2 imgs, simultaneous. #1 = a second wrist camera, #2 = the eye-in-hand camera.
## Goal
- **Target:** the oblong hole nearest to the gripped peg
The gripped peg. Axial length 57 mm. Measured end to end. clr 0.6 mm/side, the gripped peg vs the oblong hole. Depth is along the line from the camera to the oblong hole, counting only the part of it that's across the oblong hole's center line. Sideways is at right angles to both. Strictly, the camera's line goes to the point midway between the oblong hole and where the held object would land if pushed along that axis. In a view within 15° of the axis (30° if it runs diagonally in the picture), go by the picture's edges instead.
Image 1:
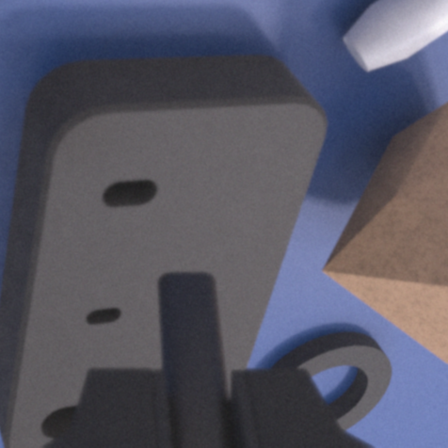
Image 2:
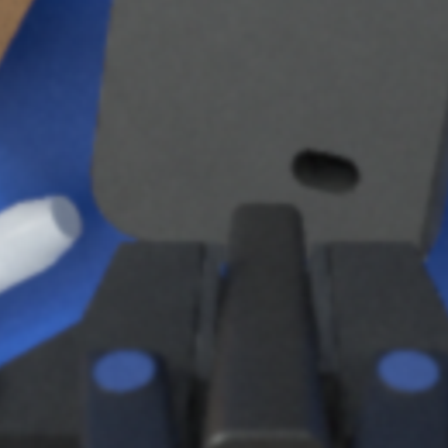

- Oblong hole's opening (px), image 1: (130,193)
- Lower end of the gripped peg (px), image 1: (186,281)
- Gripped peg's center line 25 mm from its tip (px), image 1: (198,421)
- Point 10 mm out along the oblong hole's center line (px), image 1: (150,232)
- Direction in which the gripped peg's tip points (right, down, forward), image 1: [0.00, -0.59, 0.80]
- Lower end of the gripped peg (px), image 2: (266,220)
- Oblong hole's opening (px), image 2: (325,172)
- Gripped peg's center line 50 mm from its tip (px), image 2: (266,414)
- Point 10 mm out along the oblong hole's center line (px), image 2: (305,190)
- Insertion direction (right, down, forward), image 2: [0.32, -0.14, 0.94]
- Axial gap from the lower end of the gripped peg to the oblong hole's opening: 22.5 mm
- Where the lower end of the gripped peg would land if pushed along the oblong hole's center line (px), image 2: (317,175)
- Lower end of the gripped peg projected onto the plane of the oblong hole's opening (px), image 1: (136,189)
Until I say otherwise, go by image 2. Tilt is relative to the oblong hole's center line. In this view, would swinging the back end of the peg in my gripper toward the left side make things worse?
No
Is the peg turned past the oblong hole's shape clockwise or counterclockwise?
counterclockwise
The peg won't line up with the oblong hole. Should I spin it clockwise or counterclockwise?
Spin it 9.5° clockwise.
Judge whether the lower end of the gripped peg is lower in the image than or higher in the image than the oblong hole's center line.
Lower
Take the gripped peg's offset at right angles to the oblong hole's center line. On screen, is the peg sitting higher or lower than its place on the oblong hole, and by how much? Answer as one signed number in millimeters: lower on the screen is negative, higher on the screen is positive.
-0.6 mm
